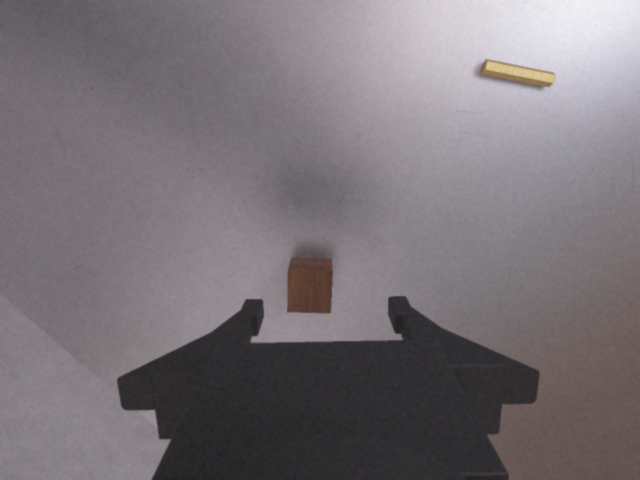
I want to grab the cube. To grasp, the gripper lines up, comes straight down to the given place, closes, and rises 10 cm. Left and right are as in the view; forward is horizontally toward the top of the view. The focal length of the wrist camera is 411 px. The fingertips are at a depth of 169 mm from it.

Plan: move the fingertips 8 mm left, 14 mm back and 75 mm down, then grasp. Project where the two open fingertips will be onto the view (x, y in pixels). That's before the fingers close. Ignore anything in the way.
(268, 277) and (354, 275)

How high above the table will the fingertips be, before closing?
7 mm

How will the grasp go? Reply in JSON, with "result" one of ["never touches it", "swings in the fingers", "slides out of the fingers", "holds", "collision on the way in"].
{"result": "holds"}

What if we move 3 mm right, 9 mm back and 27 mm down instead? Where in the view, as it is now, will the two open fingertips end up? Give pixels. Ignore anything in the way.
(279, 303) and (385, 301)

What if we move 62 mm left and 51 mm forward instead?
(98, 184) and (231, 181)

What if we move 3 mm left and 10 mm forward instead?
(255, 284) and (381, 282)

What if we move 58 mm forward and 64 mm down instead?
(276, 156) and (373, 153)
